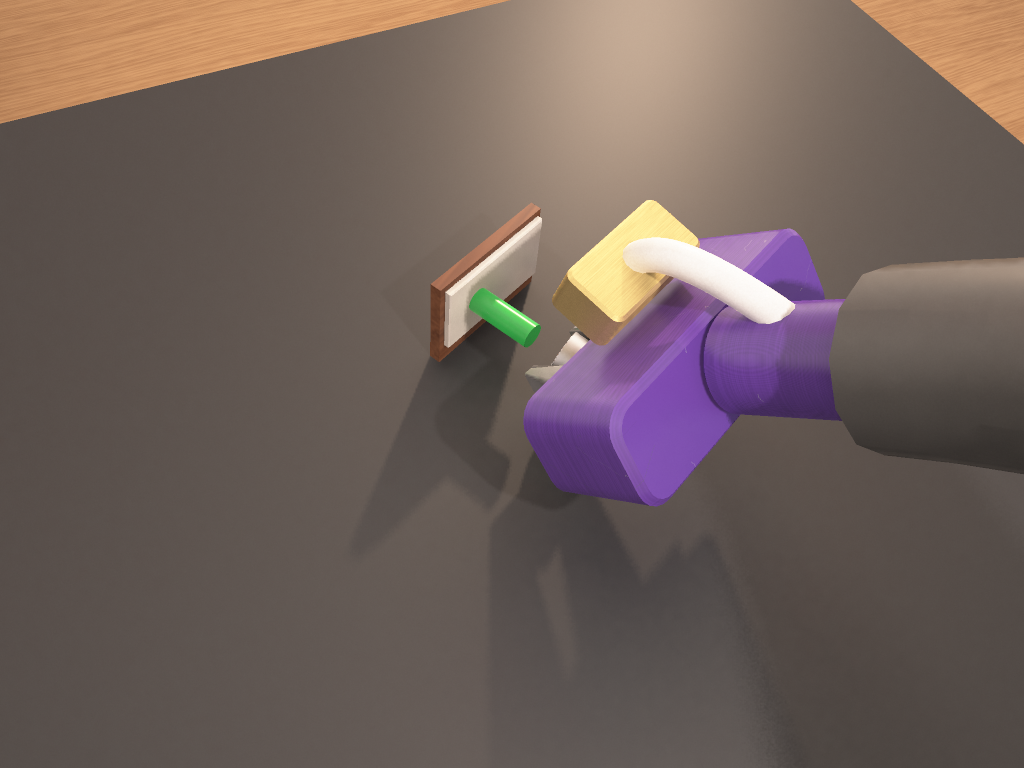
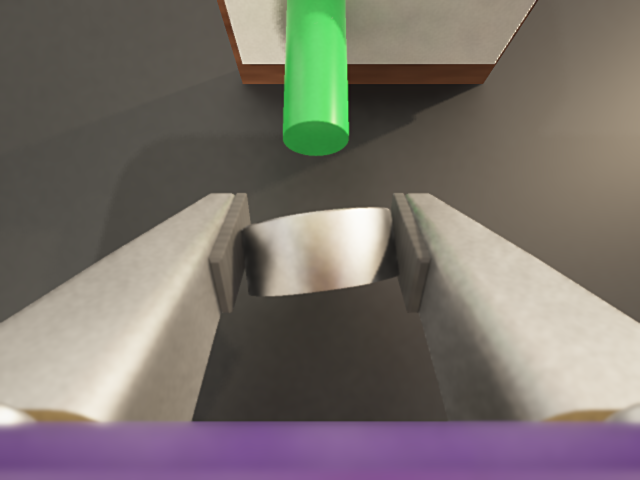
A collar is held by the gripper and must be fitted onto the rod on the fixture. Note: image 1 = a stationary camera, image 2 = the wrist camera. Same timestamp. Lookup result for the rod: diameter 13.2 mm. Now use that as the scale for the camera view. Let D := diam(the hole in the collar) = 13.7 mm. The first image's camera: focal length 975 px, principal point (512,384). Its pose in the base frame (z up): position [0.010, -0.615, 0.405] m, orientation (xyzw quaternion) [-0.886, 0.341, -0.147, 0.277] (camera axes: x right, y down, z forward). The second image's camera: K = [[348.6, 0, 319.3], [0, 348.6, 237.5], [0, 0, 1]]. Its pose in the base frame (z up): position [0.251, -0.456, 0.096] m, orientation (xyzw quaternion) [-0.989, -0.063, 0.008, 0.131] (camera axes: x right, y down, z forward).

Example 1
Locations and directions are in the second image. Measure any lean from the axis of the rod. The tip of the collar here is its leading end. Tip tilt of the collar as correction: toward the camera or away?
As correction, the tip should be tilted 12° away from the camera.
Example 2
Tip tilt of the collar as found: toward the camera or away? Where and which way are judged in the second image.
As found, the tip is tilted 12° toward the camera.
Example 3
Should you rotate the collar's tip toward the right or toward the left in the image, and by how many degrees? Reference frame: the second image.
Toward the right, 8°
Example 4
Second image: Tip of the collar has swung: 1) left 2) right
1
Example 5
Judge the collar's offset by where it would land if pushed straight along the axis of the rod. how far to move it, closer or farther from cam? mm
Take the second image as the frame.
closer, 0.7 mm
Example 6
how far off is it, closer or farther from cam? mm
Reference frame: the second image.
farther, 0.7 mm
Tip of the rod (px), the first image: (532,336)
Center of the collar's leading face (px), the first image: (559,355)
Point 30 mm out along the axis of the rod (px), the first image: (580,369)
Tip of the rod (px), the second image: (315,139)
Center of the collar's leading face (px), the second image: (315,221)
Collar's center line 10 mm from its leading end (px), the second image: (322,273)
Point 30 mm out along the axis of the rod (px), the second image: (315,289)
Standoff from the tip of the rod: 16.9 mm
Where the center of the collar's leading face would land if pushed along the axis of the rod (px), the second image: (316,141)
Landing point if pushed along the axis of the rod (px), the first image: (532,337)
